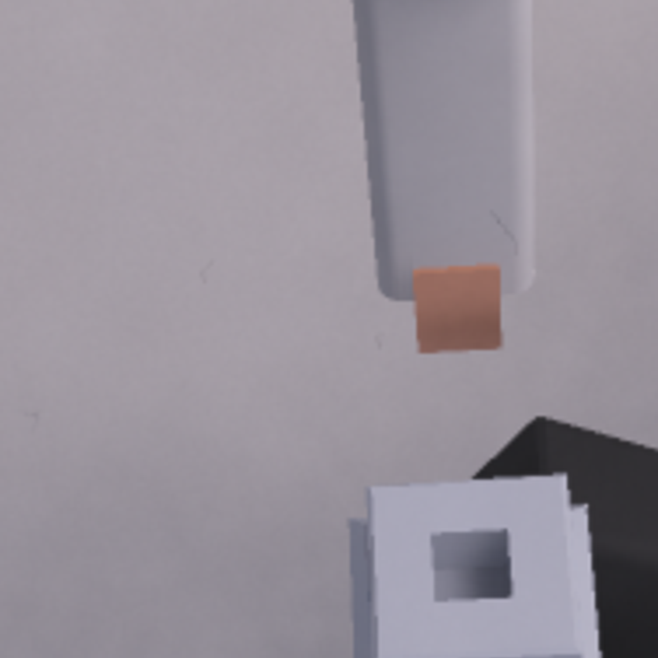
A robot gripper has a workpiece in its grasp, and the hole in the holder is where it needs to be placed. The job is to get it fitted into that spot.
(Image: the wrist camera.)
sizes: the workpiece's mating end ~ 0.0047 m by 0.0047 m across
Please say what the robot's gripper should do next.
It's lined up and straight, so push it straight in.
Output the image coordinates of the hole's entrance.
(471, 565)
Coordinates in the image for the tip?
(457, 318)
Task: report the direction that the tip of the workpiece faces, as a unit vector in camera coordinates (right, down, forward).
[0.06, 0.55, 0.83]
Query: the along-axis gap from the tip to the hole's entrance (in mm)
28.9 mm
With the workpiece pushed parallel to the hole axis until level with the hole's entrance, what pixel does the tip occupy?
(470, 565)
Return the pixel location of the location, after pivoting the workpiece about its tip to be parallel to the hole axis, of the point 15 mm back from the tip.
(450, 159)
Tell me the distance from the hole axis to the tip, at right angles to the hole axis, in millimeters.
0.1 mm
